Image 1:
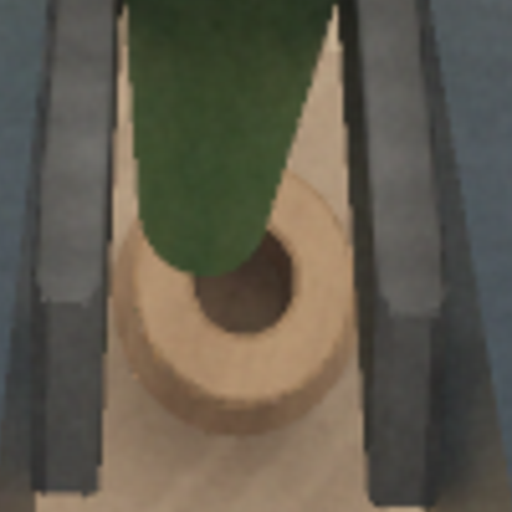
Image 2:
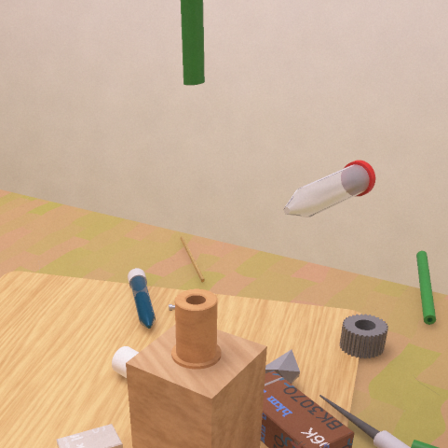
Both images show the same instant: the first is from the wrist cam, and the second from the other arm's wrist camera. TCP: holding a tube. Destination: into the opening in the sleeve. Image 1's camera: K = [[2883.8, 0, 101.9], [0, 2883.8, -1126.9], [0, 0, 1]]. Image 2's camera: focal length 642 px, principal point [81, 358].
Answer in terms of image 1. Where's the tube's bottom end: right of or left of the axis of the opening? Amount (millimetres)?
4 mm left

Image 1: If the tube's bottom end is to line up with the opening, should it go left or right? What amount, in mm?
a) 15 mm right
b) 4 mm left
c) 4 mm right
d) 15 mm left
c

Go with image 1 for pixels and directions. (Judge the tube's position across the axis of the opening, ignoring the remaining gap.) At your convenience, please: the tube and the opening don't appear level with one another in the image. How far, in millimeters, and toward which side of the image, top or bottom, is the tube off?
Toward the bottom, 1 mm

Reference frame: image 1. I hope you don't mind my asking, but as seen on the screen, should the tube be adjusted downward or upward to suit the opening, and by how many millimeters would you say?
Upward, 1 mm

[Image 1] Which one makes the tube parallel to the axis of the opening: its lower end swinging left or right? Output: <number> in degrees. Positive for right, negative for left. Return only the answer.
0

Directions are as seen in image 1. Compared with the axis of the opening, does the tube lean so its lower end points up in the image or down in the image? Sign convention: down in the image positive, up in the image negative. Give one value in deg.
1
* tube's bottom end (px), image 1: [203, 203]
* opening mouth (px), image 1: [244, 278]
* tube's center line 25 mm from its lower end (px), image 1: [210, 143]
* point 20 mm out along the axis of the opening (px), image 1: [251, 262]
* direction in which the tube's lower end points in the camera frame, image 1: [0.02, 0.51, 0.86]
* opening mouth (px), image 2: [196, 298]
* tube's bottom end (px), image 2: [194, 82]
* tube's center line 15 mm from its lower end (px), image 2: [192, 32]
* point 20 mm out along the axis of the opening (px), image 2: [195, 254]
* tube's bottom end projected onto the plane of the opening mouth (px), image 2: [195, 304]
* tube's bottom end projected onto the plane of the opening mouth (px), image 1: [189, 291]
